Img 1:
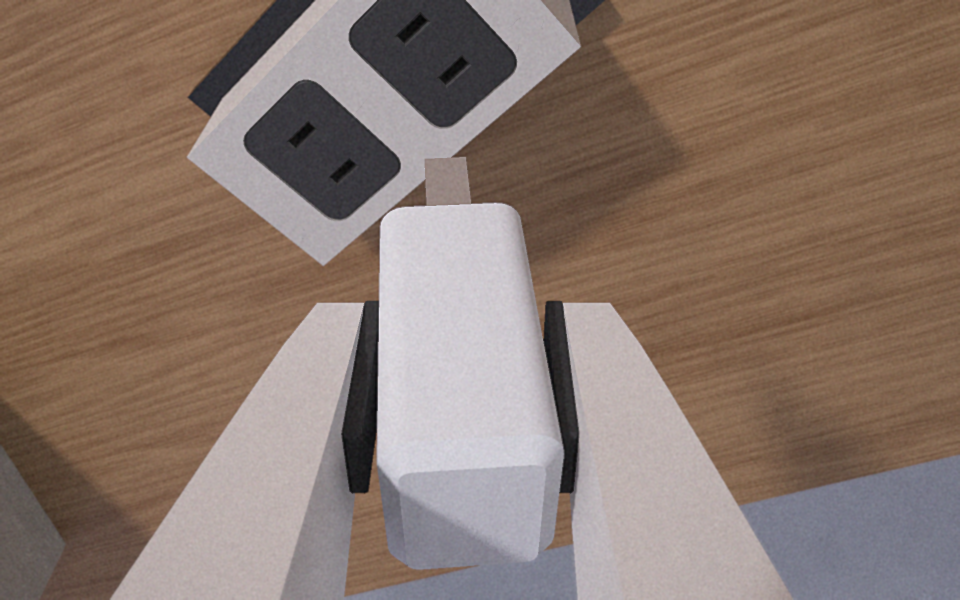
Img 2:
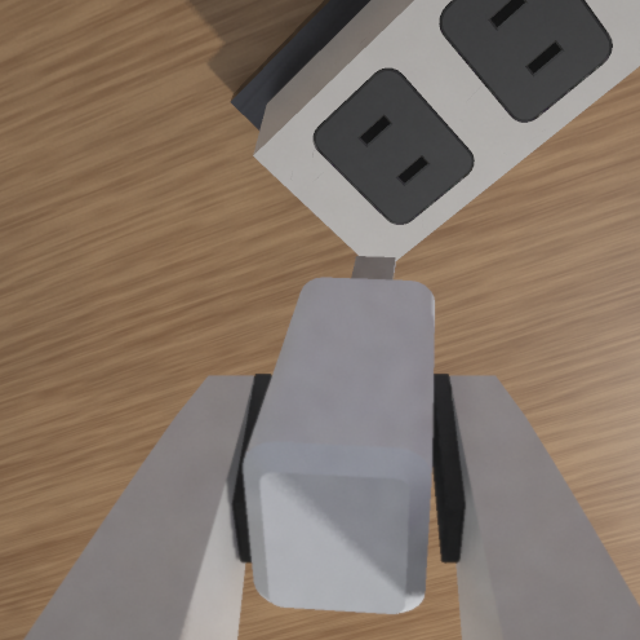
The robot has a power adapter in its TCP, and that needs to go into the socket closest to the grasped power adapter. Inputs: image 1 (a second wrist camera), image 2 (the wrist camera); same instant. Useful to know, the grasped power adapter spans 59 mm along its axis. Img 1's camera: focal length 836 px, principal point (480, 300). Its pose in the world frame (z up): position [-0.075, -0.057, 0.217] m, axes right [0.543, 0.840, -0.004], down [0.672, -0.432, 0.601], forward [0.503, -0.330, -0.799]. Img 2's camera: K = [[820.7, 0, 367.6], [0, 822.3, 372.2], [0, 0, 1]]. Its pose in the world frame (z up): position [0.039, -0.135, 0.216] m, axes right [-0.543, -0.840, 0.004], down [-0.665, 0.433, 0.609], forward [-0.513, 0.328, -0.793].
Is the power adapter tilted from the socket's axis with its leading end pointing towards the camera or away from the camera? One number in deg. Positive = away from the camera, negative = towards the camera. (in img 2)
6
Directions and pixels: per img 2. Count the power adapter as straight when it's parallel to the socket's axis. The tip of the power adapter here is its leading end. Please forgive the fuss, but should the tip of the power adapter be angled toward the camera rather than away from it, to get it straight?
Yes
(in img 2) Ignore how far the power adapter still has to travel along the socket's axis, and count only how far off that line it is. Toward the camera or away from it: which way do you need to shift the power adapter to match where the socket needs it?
Away
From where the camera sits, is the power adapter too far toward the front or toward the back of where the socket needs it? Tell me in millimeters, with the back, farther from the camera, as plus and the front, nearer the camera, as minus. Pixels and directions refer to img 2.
-0.7 mm
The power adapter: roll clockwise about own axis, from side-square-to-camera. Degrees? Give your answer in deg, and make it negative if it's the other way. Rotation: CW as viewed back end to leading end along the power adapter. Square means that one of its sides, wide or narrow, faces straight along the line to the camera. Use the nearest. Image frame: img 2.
-8
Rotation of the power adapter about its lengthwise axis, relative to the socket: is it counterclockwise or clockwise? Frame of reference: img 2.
clockwise
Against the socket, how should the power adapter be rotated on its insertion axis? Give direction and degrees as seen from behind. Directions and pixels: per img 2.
Anticlockwise 43°
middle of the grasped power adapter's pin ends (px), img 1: (446, 194)
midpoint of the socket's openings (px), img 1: (433, 51)
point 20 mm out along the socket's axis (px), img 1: (428, 88)
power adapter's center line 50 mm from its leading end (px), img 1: (467, 452)
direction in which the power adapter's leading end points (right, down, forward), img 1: [-0.08, -0.68, 0.73]
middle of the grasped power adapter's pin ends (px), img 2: (375, 295)
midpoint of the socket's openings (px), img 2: (394, 151)
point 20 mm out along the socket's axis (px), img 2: (397, 189)
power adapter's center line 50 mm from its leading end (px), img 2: (344, 491)
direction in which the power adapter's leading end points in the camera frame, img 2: [0.08, -0.52, 0.85]
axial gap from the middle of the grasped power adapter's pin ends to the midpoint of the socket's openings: 61.1 mm
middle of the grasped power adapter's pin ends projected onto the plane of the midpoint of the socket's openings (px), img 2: (372, 149)
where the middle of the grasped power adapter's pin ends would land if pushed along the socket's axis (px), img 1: (456, 53)
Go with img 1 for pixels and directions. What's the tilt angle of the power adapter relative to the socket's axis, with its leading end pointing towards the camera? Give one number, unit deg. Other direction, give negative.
6
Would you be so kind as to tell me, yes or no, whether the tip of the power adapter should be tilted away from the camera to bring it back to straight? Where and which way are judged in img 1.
Yes
